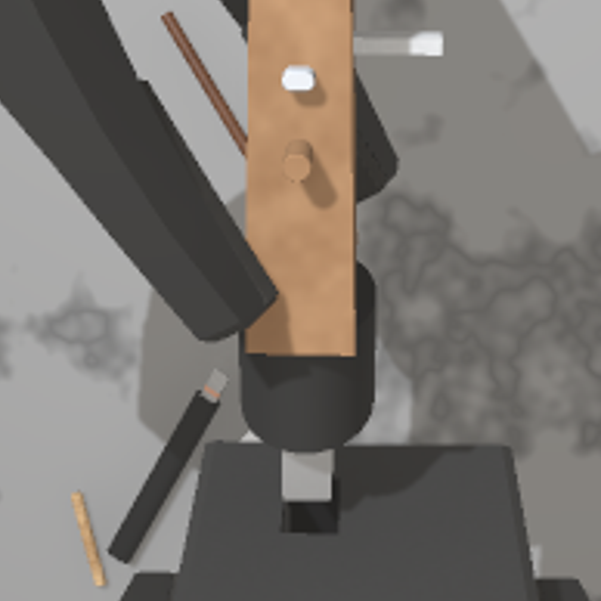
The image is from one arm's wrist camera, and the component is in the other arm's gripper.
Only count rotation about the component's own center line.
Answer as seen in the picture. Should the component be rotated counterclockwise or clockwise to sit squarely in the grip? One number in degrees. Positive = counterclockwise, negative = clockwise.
-21
